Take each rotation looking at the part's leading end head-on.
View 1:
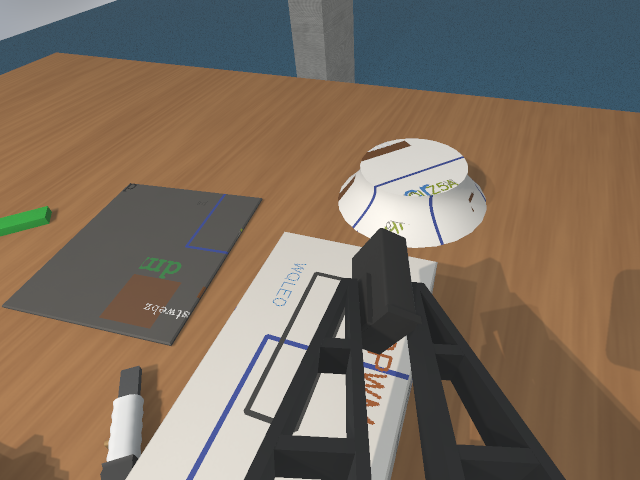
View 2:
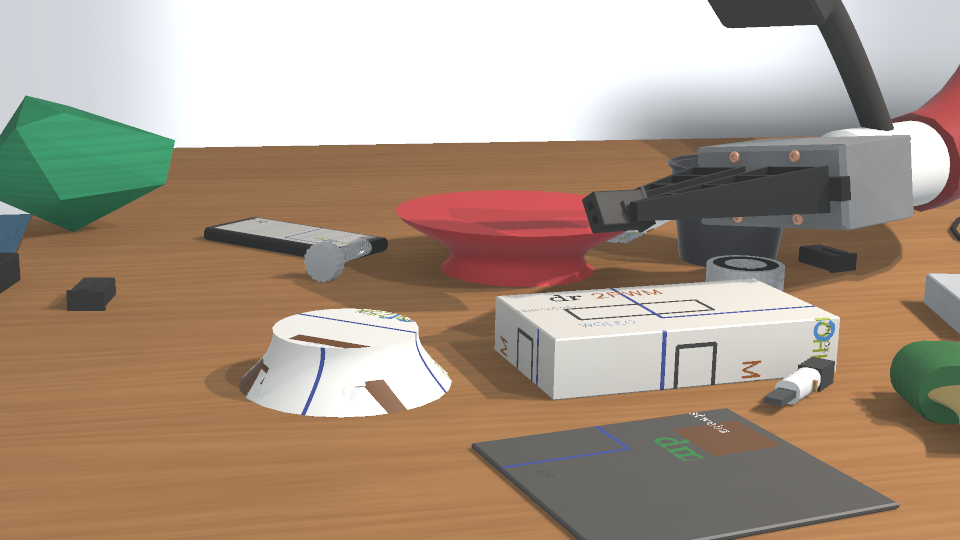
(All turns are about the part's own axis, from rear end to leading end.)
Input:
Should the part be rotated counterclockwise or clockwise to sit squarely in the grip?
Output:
Clockwise
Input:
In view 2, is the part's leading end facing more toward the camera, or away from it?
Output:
Toward
